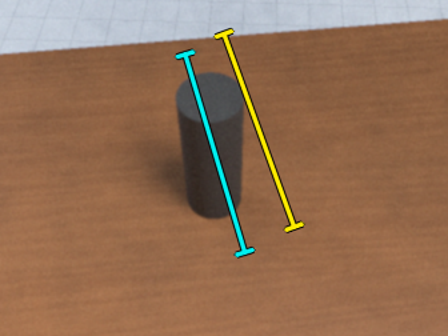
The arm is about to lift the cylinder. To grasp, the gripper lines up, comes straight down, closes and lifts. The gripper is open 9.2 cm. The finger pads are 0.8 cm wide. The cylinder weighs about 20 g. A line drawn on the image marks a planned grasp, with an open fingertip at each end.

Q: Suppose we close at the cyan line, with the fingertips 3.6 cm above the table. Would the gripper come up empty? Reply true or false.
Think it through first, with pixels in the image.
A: Open fingertips: [185, 54] and [244, 252]
Way in: clear.
The fingers overlap it by 2.1 cm from their tips.
Width at the pads: 2.1 cm
Once gripped, the pads press on it head-on.
Weight: about 20 g
Center of mass: [212, 152], 0.0 cm horizontally from the middle of where it's gripped
The pads can hold that.
Answer: false
